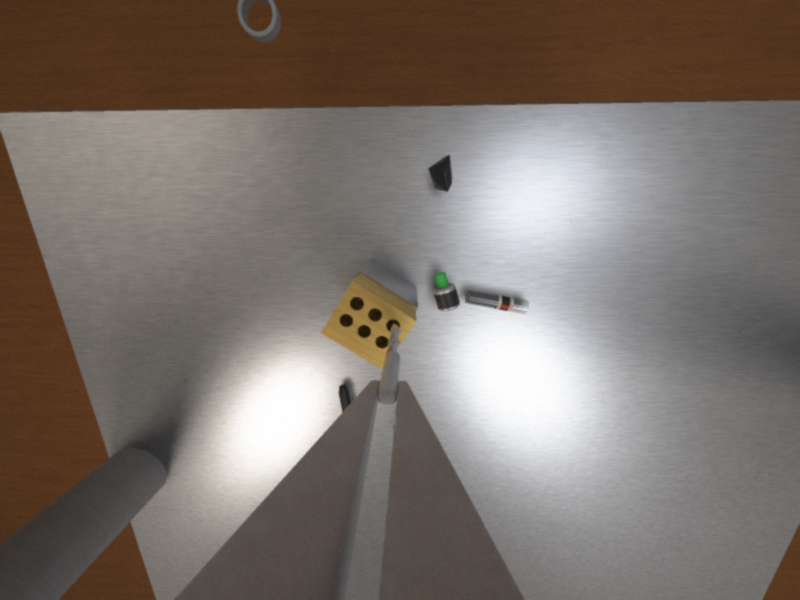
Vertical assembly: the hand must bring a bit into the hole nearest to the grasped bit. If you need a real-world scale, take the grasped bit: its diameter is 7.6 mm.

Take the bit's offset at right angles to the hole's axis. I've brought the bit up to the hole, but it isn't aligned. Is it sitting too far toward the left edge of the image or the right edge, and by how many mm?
The right edge, 3 mm
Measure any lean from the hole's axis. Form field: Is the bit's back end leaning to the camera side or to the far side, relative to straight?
The back end leans 2° to the camera side.
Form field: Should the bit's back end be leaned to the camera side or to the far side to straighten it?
The back end should be leaned 2° to the far side.
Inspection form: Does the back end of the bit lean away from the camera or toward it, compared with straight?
The back end leans 2° toward the camera.
